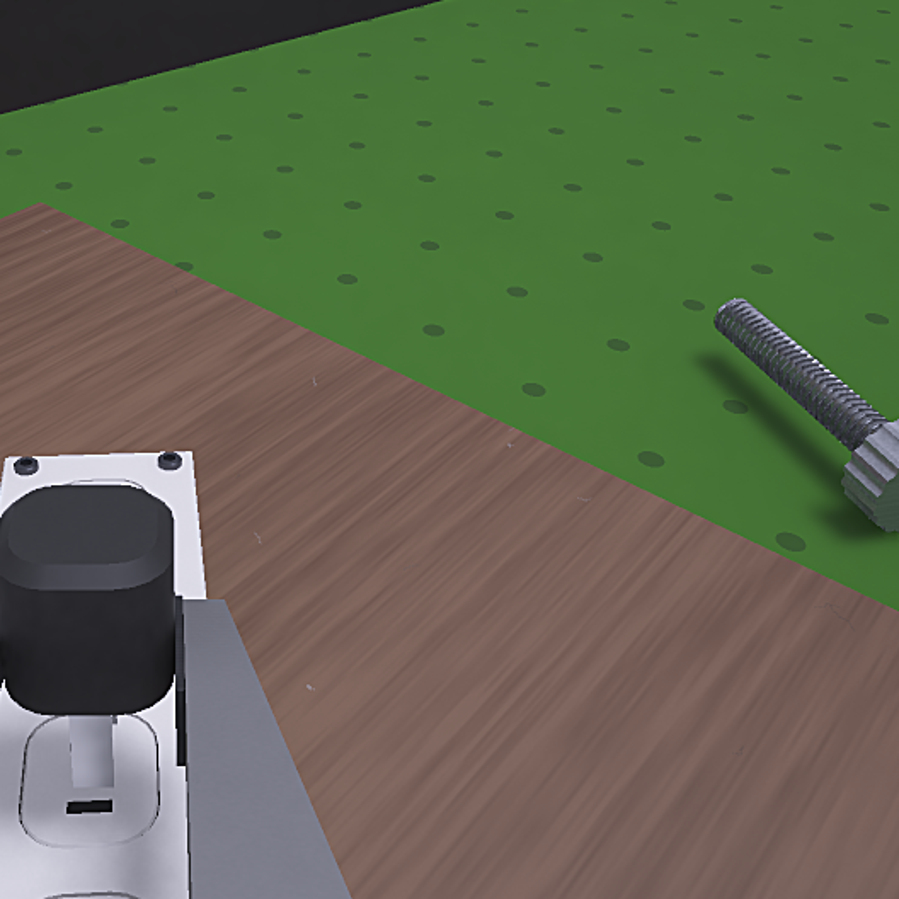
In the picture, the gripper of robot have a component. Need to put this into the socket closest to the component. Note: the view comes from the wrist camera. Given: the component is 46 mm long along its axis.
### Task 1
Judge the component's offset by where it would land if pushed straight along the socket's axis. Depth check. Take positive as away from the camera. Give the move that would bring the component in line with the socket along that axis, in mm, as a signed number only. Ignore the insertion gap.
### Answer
+1.3

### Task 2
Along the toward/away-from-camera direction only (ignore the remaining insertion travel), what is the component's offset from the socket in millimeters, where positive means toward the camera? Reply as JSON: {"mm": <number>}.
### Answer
{"mm": 1.3}

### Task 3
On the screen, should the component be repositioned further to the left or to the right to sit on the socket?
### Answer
It should be repositioned further to the left.
